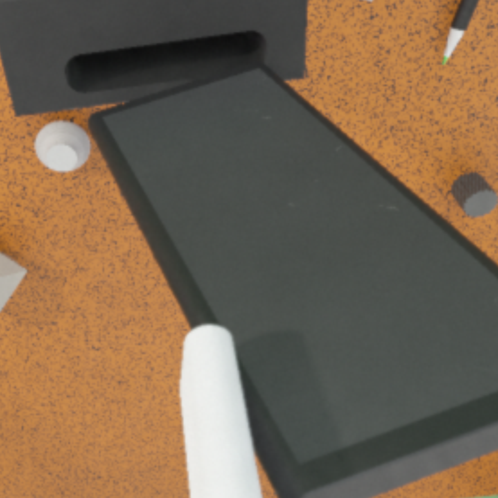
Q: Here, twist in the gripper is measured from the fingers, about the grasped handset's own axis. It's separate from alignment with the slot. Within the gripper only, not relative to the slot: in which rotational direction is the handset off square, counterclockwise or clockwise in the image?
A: Counterclockwise
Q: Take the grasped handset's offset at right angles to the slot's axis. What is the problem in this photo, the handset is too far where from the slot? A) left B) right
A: B
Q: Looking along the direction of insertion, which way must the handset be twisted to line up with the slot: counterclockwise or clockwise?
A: clockwise
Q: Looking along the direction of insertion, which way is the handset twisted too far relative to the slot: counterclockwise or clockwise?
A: counterclockwise
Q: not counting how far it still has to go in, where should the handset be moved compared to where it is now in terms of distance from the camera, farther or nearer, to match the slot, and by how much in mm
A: nearer, 8.5 mm
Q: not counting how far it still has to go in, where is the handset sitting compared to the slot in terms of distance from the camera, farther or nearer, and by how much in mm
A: farther, 8.5 mm
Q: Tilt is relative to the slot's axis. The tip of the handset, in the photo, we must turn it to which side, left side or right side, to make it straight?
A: right
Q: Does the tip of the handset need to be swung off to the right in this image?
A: Yes.
